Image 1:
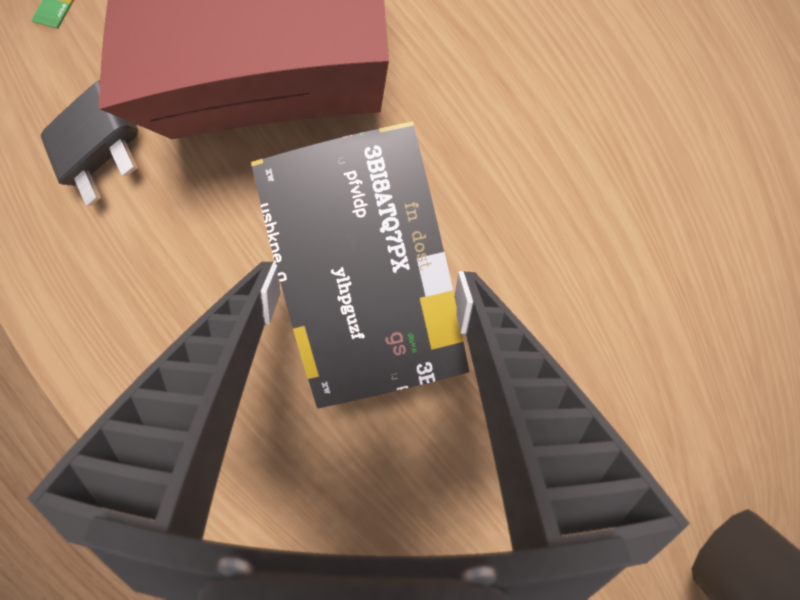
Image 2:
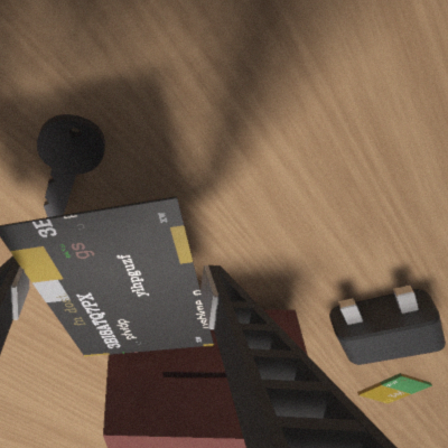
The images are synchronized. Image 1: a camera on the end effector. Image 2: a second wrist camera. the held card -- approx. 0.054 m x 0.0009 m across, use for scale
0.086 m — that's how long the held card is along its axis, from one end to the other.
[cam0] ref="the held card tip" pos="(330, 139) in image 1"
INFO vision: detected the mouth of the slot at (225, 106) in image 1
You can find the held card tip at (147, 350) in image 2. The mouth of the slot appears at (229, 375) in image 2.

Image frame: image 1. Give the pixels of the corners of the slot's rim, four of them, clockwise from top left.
(148, 120), (307, 93), (308, 95), (151, 121)

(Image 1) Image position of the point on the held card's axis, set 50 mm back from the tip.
(367, 289)

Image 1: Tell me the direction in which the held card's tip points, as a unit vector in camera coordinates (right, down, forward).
[-0.23, -0.96, -0.17]

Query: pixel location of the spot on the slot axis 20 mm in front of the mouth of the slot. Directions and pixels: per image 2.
(233, 352)

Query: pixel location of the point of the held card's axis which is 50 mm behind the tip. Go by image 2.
(114, 283)

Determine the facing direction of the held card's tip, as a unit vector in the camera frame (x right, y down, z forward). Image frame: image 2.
[0.27, 0.69, 0.67]

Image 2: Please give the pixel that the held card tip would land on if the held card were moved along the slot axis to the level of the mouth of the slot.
(149, 366)

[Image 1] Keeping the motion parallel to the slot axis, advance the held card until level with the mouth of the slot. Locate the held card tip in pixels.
(328, 95)

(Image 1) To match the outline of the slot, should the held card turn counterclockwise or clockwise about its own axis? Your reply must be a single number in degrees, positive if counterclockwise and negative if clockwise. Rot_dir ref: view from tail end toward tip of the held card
-1

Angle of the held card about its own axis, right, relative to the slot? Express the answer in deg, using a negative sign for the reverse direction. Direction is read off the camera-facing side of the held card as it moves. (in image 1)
-1

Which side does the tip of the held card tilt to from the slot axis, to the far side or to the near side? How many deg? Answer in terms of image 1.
Far side, 3 degrees

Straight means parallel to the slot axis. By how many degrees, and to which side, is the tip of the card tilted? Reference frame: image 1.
9° to the left

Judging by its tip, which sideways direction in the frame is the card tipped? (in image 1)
Left

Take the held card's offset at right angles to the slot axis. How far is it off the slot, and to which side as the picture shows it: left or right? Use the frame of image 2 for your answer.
34 mm to the left

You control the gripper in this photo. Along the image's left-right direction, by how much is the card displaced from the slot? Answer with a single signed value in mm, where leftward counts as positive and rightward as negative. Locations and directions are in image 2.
+34 mm
